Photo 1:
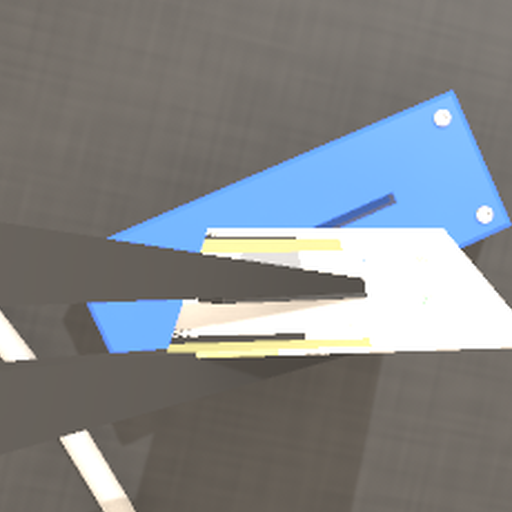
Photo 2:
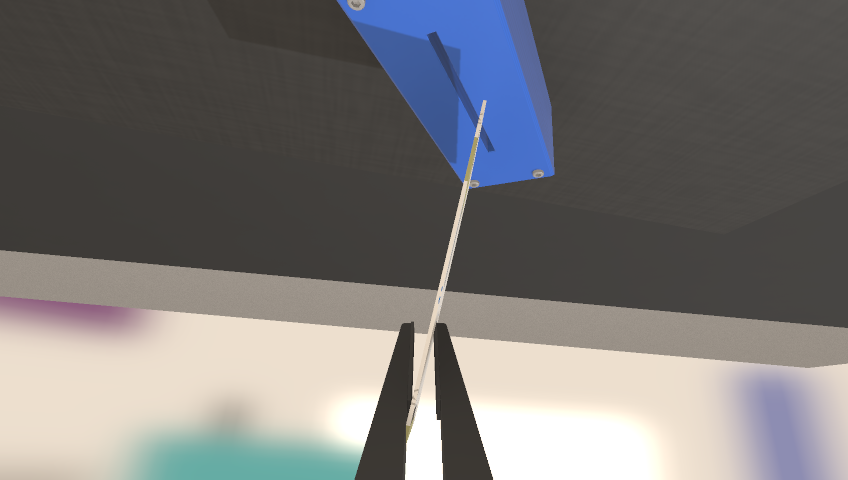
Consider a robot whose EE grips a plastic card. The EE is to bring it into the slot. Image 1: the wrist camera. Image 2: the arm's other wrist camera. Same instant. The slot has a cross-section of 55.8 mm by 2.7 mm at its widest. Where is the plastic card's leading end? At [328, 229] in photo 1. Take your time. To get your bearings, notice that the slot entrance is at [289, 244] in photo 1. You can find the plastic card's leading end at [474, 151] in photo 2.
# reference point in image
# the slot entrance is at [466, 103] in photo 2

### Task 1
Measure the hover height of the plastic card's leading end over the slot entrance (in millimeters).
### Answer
11 mm
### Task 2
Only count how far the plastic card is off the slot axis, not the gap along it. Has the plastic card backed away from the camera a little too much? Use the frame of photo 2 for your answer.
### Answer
Yes
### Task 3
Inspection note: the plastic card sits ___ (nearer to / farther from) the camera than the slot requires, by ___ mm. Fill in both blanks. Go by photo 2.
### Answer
Farther from, 10 mm
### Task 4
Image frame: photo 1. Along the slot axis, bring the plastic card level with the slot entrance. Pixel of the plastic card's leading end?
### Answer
[329, 227]
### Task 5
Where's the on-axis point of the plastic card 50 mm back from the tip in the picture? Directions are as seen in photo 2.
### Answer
[440, 300]
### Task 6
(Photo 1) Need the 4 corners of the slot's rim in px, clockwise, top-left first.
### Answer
[178, 287], [392, 193], [396, 202], [183, 297]
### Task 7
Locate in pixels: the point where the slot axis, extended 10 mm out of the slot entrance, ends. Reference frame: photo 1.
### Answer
[286, 246]
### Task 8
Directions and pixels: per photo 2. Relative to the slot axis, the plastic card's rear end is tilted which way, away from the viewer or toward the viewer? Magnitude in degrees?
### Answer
away, 3.8°
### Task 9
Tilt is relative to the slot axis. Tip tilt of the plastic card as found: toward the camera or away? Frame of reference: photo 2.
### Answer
As found, the tip is tilted 3.8° toward the camera.
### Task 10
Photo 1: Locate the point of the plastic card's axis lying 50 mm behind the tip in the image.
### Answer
[343, 285]
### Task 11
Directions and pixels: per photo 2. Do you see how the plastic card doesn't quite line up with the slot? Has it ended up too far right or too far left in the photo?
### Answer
It's ended up too far right.
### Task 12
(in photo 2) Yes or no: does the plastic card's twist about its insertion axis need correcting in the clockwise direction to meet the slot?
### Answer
No
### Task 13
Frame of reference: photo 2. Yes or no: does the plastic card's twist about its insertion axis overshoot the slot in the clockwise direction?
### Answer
Yes
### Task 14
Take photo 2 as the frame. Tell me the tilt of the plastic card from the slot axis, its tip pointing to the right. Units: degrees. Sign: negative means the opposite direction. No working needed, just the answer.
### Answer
9.7
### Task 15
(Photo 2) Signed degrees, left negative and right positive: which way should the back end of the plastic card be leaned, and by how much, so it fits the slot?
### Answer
+9.7°
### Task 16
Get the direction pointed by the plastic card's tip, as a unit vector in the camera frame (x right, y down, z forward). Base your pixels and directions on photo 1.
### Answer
[-0.23, -0.17, 0.96]
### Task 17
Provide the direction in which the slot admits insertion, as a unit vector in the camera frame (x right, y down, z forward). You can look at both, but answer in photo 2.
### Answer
[0.08, -0.92, 0.38]
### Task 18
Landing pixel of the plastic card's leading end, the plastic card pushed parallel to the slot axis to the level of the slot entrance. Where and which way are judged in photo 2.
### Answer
[475, 123]
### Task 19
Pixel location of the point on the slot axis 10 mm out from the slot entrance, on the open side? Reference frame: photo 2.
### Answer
[465, 129]
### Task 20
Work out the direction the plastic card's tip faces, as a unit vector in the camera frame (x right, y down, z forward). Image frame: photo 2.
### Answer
[0.24, -0.92, 0.30]
